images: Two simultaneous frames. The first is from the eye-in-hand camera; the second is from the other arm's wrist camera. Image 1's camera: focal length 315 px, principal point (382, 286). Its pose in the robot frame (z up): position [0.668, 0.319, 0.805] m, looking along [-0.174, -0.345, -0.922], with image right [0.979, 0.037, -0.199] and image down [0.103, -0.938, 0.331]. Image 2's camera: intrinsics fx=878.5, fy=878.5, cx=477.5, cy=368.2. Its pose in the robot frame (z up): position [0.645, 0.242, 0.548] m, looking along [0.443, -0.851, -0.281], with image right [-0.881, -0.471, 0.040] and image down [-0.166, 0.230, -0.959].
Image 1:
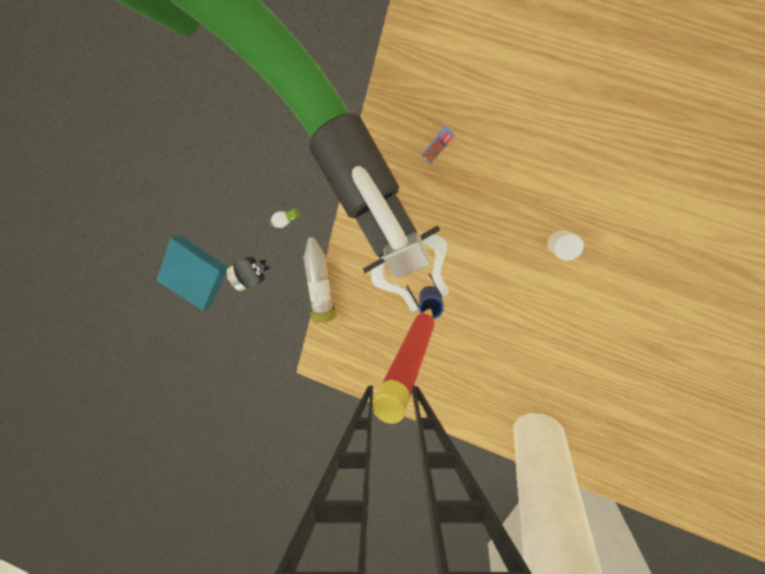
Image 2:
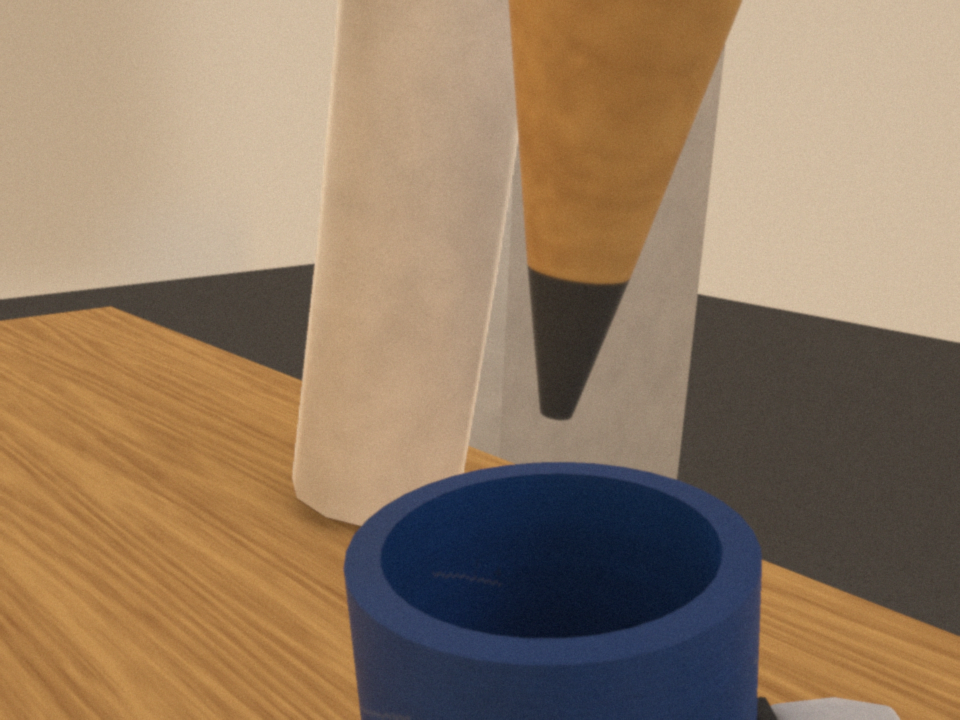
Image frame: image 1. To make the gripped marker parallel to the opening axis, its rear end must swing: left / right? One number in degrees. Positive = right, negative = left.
10.5
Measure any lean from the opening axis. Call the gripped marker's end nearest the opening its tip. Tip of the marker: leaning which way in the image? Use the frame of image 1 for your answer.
Right
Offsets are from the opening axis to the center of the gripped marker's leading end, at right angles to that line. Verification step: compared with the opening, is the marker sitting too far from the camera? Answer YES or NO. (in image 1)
NO
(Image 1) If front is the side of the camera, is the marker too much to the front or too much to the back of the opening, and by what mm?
Too much to the front, 2 mm.
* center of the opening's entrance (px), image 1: (431, 307)
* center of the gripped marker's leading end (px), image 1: (430, 309)
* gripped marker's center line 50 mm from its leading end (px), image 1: (420, 332)
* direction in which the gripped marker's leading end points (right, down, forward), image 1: [0.29, -0.30, 0.91]
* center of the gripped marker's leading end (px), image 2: (556, 413)
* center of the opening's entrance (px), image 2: (548, 541)
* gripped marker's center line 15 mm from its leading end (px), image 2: (600, 129)
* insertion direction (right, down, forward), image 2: [0.06, 0.96, 0.28]
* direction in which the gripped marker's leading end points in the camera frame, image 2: [-0.11, 0.93, 0.34]
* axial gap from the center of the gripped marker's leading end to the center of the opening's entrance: 9 mm
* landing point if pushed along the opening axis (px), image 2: (561, 560)
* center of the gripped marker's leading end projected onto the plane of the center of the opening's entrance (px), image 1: (429, 306)
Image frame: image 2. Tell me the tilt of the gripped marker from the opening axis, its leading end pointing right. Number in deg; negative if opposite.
-10.1
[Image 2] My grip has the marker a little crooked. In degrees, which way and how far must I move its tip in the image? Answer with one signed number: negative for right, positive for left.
-10.1°
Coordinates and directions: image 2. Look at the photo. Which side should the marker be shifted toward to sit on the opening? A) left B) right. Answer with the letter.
A
